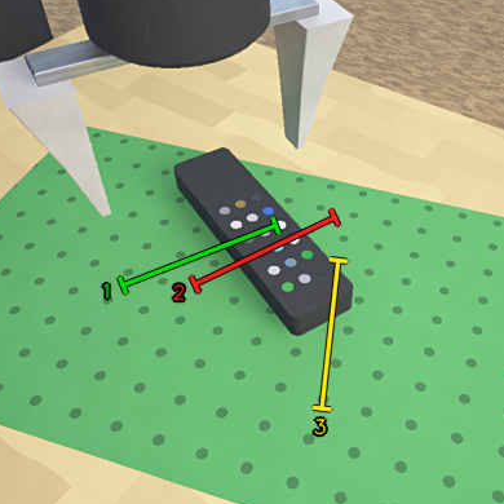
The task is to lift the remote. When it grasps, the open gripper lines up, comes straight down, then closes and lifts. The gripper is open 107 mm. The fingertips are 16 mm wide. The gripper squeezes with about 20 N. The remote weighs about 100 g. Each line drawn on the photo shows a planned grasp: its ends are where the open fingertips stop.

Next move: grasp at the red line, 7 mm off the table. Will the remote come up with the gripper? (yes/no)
yes
